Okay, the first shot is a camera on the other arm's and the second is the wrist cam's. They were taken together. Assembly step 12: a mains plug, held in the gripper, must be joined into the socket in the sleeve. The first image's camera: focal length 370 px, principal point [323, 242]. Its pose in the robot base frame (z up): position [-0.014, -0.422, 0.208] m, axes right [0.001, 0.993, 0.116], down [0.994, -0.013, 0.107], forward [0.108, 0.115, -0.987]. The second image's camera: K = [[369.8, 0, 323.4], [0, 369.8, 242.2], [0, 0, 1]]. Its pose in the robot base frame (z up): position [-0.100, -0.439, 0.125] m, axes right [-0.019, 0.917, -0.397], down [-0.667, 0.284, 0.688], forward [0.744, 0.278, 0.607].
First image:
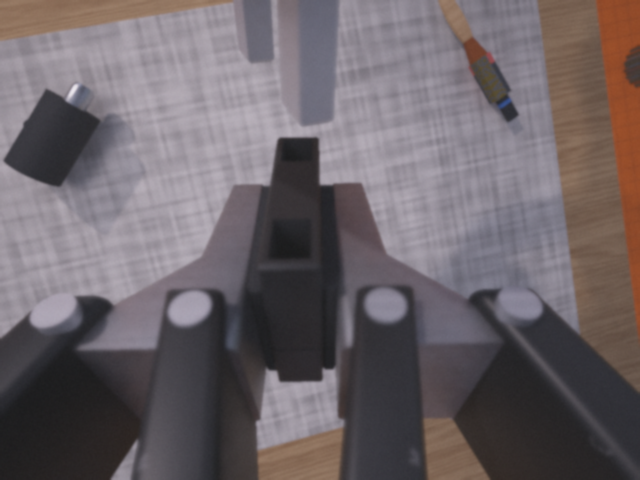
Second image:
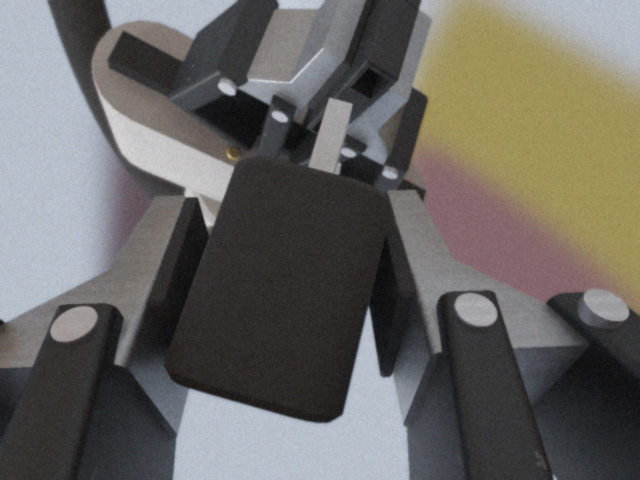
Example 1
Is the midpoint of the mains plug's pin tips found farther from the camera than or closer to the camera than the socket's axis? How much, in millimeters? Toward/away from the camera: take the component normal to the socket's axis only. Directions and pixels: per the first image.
6.8 mm farther
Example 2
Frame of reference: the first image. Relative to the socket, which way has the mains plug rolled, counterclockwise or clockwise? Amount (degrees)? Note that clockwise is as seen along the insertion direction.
22.0 degrees counterclockwise
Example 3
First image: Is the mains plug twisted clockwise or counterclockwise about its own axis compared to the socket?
Counterclockwise
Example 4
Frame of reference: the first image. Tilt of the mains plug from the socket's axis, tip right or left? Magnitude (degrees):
2.0 degrees left
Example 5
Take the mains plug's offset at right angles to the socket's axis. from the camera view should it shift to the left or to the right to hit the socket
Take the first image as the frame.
to the right
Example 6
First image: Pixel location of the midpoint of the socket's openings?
[294, 187]
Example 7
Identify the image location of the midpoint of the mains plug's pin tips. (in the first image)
[277, 82]
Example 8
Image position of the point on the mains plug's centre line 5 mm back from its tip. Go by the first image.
[275, 41]
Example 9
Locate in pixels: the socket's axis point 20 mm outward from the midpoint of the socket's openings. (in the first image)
[283, 35]
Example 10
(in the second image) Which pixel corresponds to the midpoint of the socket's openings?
[345, 109]
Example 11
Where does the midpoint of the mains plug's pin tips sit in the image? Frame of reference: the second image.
[335, 141]
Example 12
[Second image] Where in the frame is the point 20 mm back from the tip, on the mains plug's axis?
[309, 233]
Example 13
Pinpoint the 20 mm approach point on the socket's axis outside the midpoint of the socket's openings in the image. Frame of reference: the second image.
[319, 186]
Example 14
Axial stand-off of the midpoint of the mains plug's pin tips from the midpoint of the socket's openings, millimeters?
12.6 mm
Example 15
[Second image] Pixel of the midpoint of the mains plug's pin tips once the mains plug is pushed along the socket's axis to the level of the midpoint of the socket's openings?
[352, 90]
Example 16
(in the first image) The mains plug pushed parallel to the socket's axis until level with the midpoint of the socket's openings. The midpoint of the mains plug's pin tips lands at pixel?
[285, 163]
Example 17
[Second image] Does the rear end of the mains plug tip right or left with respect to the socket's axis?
Right
